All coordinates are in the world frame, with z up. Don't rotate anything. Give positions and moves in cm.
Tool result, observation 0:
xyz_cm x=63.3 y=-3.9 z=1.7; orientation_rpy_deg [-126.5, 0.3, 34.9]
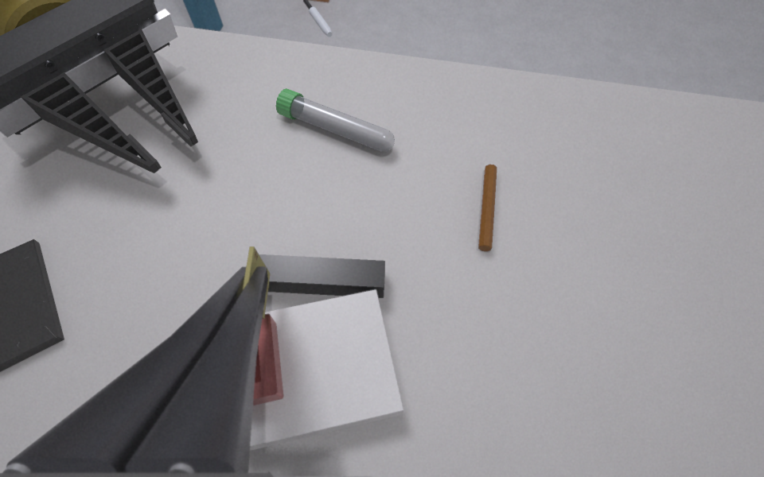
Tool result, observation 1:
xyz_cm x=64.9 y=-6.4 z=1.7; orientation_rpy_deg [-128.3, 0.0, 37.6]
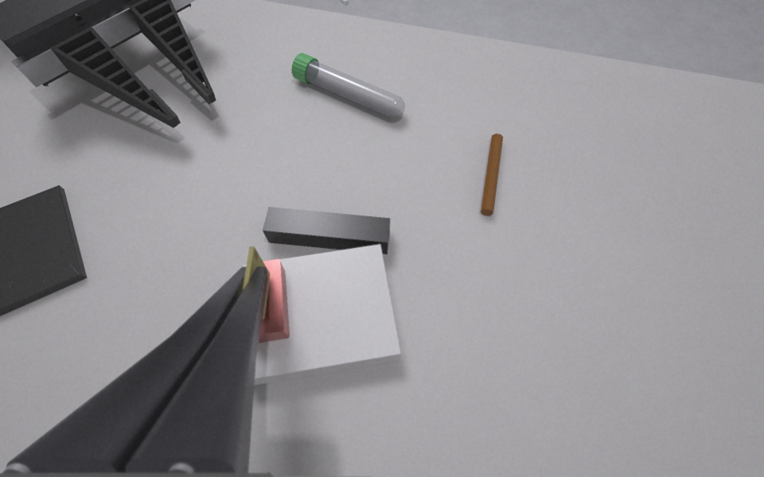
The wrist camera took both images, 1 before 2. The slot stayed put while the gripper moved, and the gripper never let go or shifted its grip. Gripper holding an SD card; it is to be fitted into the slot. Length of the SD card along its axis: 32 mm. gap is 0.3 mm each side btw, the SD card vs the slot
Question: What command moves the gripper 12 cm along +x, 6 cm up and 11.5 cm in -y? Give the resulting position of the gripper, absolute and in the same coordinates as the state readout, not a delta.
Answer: x=76.9 y=-17.9 z=7.7
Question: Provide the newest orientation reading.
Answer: [-128.3, 0.0, 37.6]
